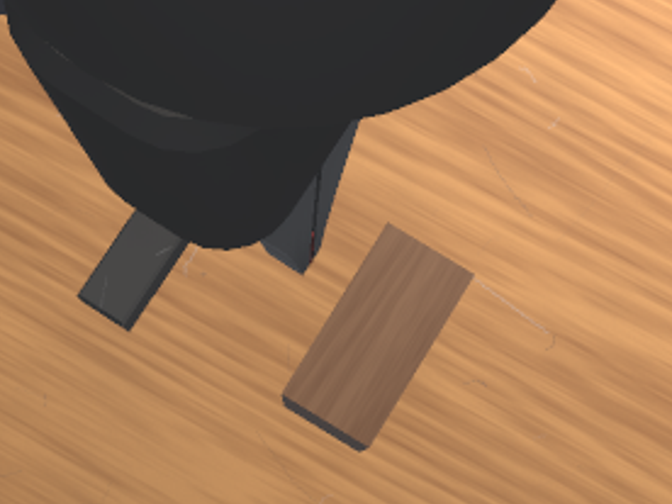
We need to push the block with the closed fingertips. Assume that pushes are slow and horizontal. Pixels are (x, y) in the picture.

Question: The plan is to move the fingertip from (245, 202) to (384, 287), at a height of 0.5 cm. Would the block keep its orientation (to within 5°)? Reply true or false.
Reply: false

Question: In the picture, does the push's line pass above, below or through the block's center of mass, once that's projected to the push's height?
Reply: Above it

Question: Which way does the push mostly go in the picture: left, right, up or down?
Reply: right
